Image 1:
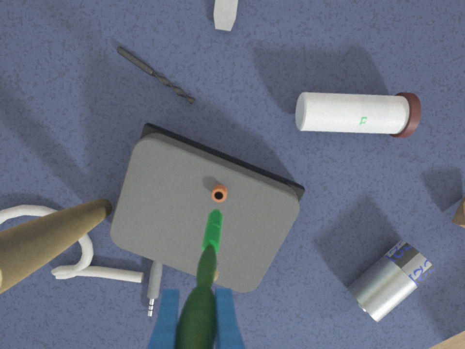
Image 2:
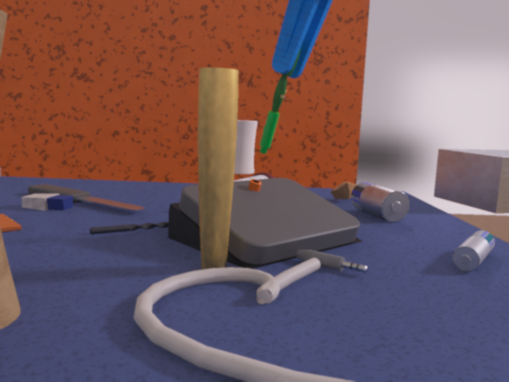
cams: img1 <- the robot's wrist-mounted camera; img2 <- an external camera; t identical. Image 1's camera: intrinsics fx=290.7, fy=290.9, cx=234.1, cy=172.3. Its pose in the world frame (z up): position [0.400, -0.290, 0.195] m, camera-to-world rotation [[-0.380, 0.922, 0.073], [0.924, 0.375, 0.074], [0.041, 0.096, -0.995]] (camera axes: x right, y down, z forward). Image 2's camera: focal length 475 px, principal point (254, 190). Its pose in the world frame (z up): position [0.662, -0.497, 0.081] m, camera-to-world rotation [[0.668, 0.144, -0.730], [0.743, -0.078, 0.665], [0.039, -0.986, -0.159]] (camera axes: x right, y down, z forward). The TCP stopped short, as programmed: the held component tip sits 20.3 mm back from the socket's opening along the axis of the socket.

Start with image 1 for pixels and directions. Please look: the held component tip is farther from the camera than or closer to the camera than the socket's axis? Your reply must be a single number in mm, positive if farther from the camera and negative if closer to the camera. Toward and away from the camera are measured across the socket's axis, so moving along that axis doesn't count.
-1
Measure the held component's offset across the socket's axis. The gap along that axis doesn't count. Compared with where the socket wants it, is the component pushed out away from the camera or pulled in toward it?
Pulled in
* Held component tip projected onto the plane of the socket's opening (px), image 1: (221, 194)
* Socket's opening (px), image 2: (255, 181)
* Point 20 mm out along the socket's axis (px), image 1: (213, 213)
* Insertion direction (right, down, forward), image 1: [0.07, -0.36, 0.93]
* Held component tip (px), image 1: (216, 212)
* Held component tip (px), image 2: (262, 152)
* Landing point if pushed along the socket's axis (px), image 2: (255, 180)
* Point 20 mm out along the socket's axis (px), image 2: (262, 153)
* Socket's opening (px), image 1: (218, 195)
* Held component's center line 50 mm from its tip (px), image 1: (203, 287)
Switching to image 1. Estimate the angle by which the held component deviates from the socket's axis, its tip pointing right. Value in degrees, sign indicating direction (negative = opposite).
-3
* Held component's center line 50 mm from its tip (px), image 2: (283, 78)
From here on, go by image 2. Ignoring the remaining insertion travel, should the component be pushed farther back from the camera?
No.
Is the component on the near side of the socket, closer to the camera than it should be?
No
